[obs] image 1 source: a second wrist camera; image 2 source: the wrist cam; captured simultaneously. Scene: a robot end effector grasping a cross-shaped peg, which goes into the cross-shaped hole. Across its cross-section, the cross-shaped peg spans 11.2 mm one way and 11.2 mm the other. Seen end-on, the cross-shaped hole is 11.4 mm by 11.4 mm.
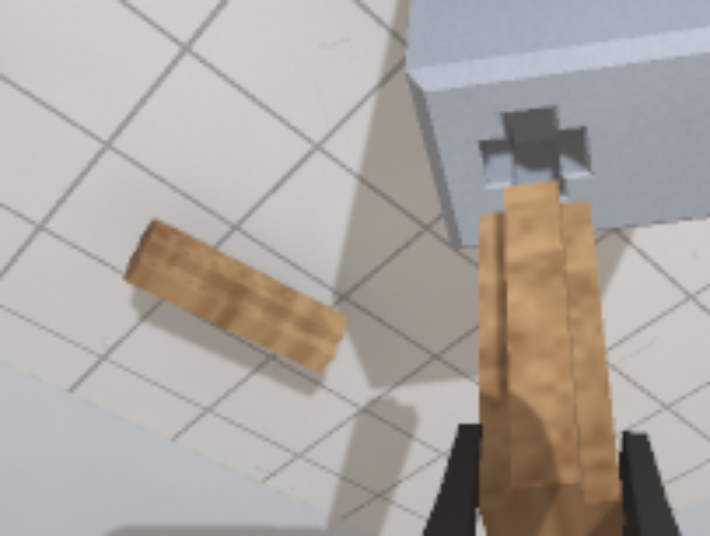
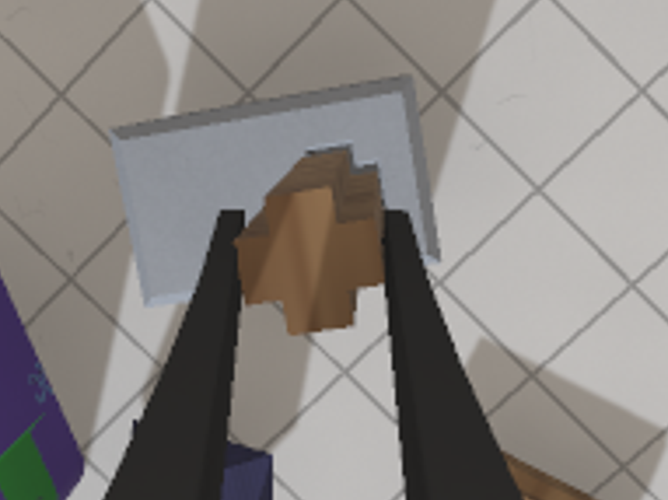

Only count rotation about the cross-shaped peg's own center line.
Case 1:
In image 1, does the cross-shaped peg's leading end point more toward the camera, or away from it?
away
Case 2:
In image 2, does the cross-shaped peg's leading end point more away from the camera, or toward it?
away
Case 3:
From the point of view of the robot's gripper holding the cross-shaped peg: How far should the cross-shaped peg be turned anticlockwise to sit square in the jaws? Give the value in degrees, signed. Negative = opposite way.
-10
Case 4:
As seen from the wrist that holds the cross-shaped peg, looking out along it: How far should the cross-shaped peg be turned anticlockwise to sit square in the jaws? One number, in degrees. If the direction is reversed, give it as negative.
-10
